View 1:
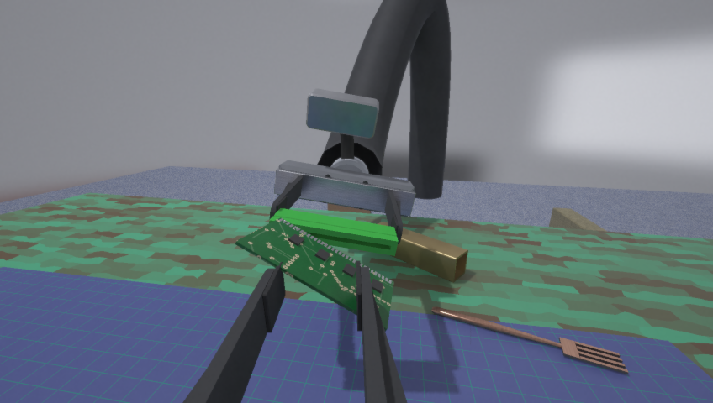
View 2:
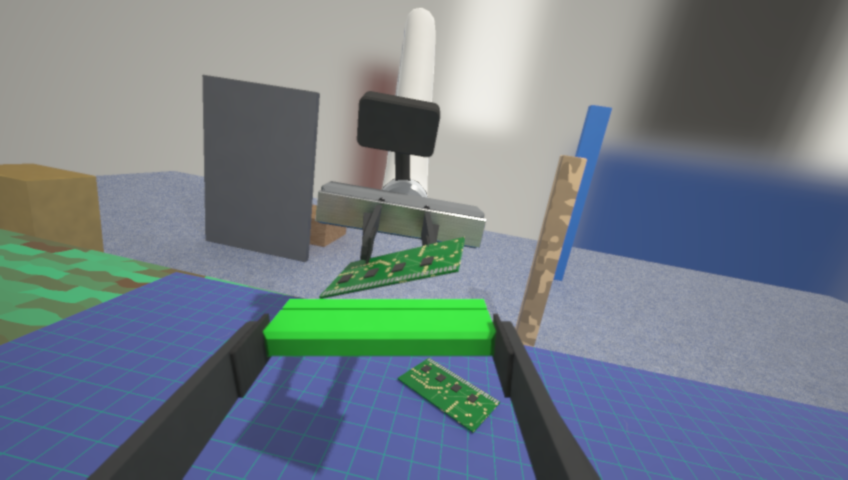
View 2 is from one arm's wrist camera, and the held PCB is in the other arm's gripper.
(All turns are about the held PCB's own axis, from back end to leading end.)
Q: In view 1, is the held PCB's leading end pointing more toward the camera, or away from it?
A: away
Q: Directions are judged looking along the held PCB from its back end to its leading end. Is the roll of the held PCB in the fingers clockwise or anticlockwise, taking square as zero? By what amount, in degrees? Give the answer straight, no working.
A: clockwise, 27.8°
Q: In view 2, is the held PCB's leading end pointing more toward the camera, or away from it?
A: toward
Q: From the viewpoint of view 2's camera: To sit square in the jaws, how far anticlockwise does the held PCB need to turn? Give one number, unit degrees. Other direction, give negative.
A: -27.8
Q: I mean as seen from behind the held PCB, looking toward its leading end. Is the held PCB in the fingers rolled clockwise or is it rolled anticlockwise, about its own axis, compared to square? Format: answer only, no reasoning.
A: clockwise
